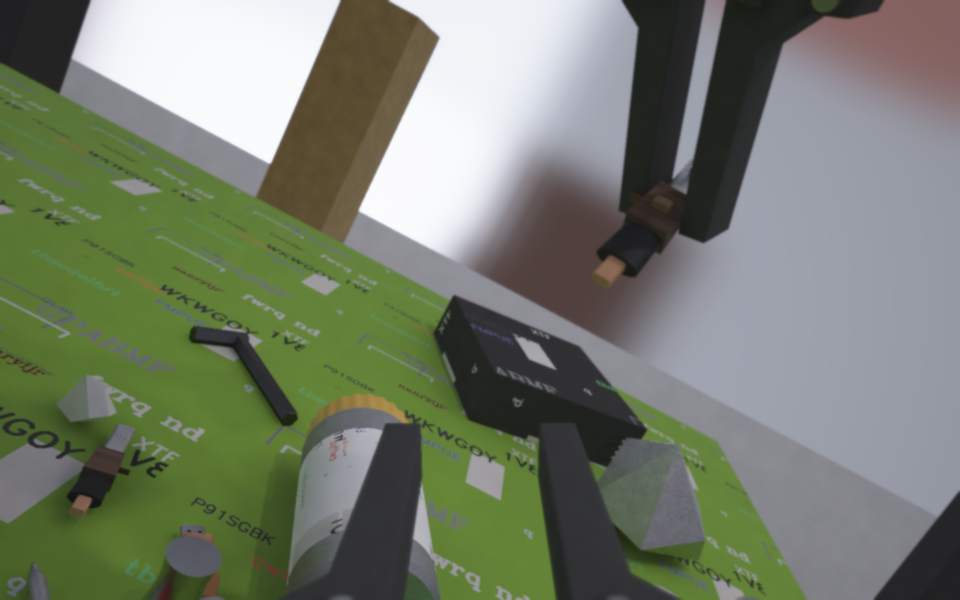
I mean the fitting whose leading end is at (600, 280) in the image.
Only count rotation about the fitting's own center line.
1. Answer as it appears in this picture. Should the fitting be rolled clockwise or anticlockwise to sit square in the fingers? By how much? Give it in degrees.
anticlockwise, 15 degrees
